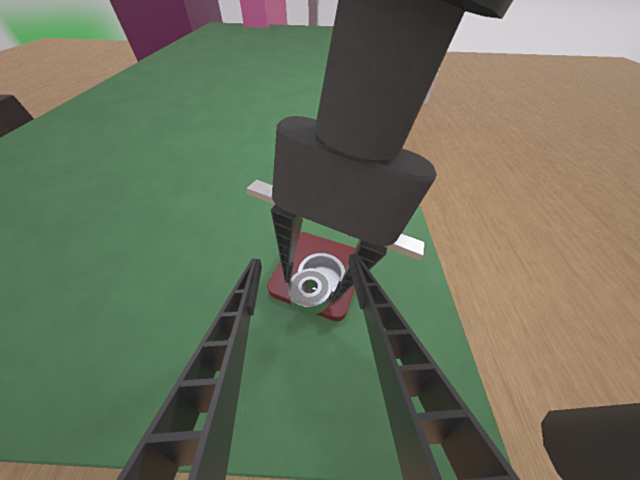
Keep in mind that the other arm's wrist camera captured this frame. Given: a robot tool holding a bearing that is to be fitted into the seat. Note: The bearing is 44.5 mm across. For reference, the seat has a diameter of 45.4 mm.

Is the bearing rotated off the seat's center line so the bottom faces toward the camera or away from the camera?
Toward

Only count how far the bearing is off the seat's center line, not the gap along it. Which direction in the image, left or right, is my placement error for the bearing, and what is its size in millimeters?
Left, 10.8 mm

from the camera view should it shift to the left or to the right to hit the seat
to the right

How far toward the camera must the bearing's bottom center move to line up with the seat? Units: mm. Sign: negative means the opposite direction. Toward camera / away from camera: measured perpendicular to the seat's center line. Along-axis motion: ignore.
-32.6

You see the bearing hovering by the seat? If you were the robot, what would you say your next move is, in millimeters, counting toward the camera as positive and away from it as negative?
-32.6 mm
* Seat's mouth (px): (321,272)
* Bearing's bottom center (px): (311,294)
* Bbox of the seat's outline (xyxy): [302, 256, 341, 289]
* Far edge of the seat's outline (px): (322,256)
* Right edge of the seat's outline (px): (341,272)
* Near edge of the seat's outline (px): (321,289)
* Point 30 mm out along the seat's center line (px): (322,257)
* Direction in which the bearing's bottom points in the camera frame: [0.07, 0.70, 0.71]
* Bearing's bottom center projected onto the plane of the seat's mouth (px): (311,297)
